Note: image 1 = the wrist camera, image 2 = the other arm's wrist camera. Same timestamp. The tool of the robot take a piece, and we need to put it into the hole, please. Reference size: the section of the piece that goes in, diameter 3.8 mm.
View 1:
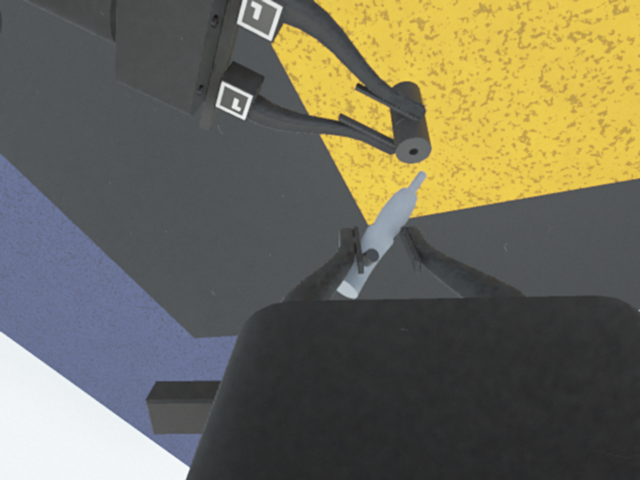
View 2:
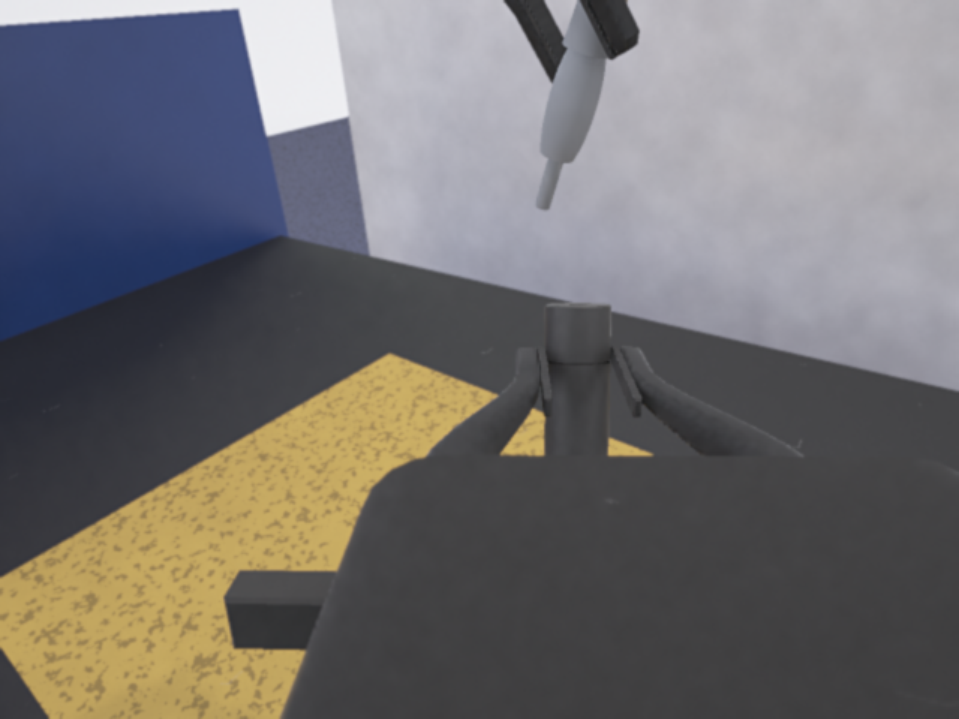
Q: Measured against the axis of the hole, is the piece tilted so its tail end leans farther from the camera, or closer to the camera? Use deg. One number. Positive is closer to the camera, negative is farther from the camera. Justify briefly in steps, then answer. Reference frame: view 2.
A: If it were straight, the piece would be seen about 95° from end-on
It's seen about 66° from end-on
Its tail end leans 95 - 66 = 29° closer to the camera, so its leading end points farther from the camera
=> 29

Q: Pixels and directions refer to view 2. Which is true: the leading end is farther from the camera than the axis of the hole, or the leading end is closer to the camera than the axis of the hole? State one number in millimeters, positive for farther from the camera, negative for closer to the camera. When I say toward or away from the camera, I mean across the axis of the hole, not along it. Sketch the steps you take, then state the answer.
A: View 2: leading end at (542, 206), hole at (578, 304)
View 1: leading end at (422, 174), hole at (413, 151)
Let g be the gap along the axis, d the offset away from view 2's camera, and s the offset to the right in view 2
s ≈ -9.2 mm
In view 2 it looks 23.8 mm out along the axis: 1.0 g + 0.06 d = 23.8
In view 1 it looks 2.1 mm across the axis (right is positive): 0.73 d - 0.68 s = 2.1
Solving: g = 24.1 mm, d = -5.7 mm
=> -5.7

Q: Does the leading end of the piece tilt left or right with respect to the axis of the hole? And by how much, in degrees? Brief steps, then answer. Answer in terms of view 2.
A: Leading end at (542, 206)
30 mm back along its center line: (579, 80)
If it were straight, that would be at (542, 77)
The difference has a component of 36.4 px right
At about 4.44 px/mm, that's 36.4 / 4.44 = 8.2 mm
Its tail end leans asin(8.2 / 30) = 16° that way, so its leading end points left
=> left, 16 degrees
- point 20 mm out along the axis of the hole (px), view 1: (418, 183)
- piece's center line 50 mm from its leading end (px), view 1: (361, 261)
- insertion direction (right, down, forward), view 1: [0.00, -0.83, 0.56]
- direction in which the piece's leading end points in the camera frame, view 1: [0.55, -0.71, 0.44]
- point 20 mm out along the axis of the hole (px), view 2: (579, 225)
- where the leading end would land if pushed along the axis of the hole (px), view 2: (541, 305)
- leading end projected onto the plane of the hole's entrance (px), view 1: (415, 134)
